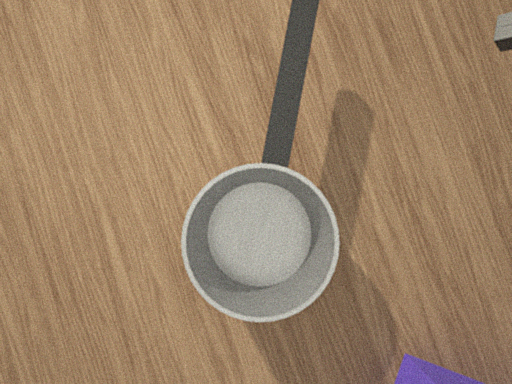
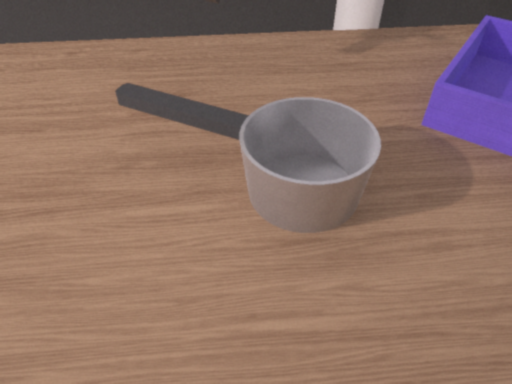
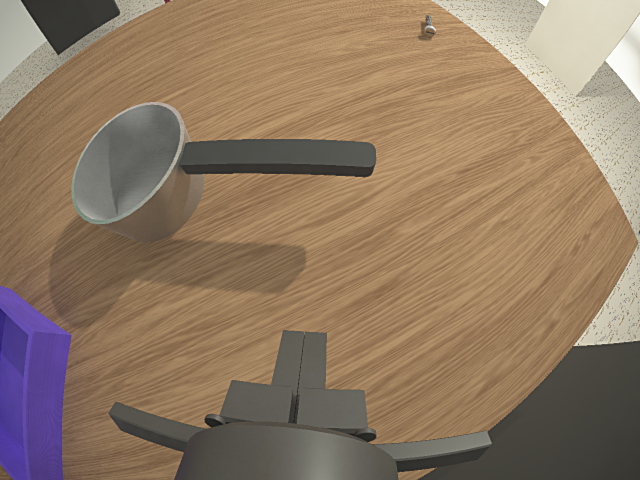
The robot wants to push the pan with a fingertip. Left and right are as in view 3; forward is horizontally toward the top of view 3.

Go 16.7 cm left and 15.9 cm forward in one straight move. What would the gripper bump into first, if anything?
Nothing
